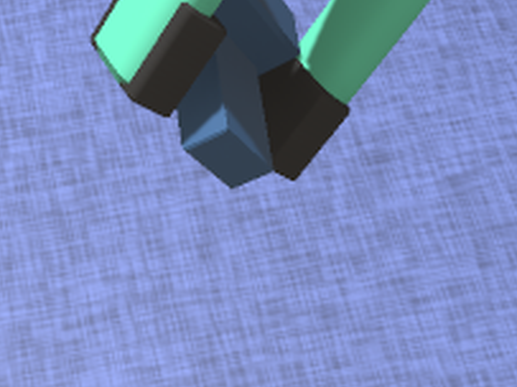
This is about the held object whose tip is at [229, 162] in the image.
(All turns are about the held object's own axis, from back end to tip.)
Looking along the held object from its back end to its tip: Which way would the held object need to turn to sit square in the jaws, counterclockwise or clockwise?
Clockwise
